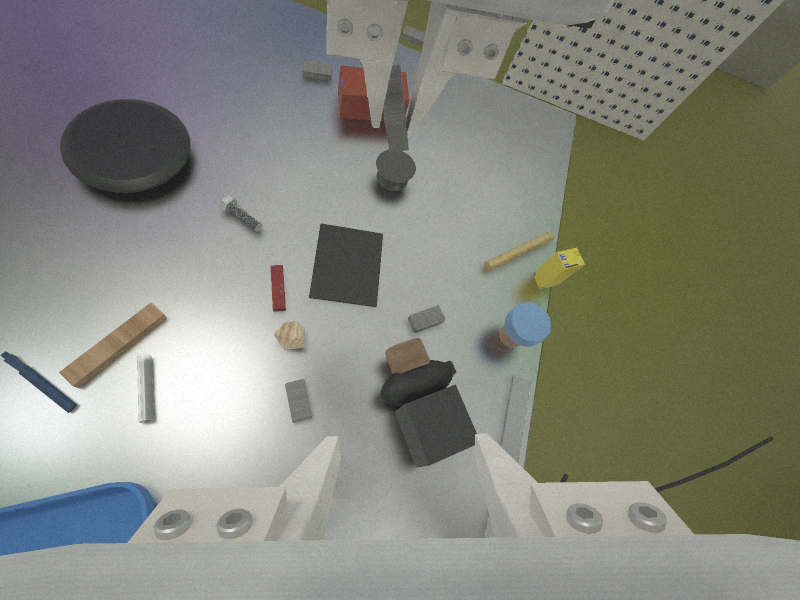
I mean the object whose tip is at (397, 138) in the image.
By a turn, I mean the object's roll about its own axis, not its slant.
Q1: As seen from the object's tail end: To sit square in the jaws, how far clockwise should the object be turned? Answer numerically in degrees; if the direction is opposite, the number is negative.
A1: -18

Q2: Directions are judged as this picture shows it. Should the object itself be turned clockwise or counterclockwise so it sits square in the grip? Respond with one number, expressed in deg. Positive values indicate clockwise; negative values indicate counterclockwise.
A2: 18

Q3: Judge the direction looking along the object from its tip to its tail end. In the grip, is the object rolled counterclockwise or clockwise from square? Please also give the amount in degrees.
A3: 18° counterclockwise

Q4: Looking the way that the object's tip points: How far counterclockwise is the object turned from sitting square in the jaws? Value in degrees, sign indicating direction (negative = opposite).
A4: -18
